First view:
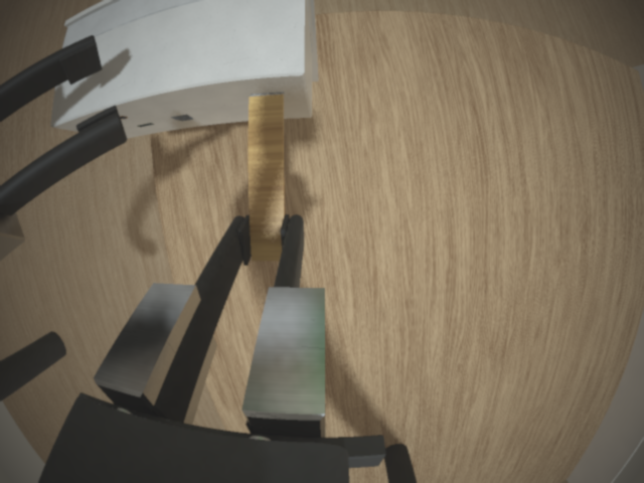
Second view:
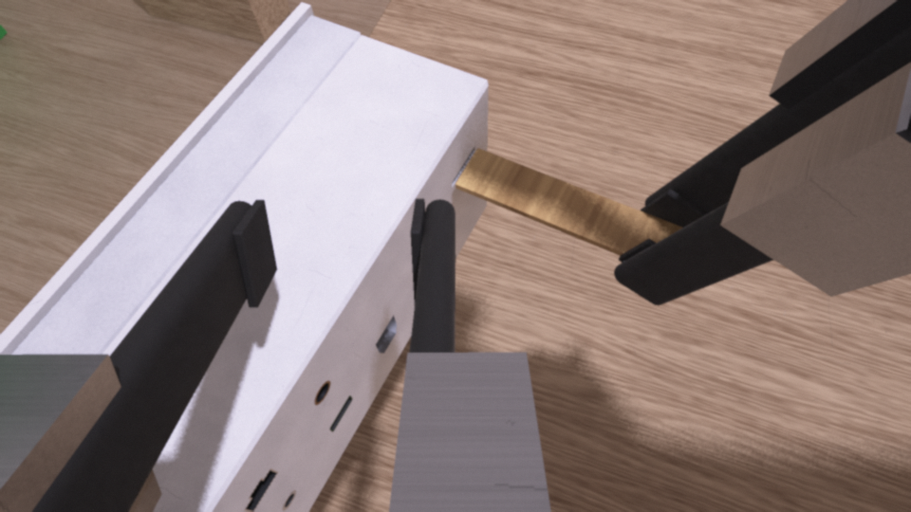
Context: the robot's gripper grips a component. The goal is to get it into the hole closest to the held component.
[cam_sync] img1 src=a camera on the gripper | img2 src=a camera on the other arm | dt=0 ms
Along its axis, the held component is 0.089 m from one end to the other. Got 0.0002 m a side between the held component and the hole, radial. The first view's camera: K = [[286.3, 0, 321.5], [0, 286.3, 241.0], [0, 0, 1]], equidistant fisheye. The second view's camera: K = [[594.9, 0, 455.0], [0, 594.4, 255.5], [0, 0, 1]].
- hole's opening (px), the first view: (266, 93)
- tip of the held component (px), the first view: (266, 96)
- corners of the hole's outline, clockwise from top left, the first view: (249, 94), (283, 91), (284, 93), (250, 96)
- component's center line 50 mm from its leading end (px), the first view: (266, 187)
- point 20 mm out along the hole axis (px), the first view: (266, 128)
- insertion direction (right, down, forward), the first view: [-0.01, -0.98, -0.18]
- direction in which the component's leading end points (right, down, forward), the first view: [-0.01, -0.98, -0.18]
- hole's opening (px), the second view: (463, 166)
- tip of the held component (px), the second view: (466, 167)
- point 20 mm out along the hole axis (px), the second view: (511, 185)
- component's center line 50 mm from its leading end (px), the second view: (591, 217)
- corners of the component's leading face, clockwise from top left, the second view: (477, 147), (477, 152), (455, 188), (455, 183)
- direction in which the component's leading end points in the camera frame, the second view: [-0.89, -0.39, 0.24]
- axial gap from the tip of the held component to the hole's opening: 1.3 mm
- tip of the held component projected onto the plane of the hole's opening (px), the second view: (463, 166)
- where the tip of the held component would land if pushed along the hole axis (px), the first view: (266, 93)
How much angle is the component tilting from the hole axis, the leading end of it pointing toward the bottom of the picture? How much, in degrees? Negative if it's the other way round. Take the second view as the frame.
0
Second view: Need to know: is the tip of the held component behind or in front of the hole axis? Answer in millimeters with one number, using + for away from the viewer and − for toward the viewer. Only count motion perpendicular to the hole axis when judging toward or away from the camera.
-0.1
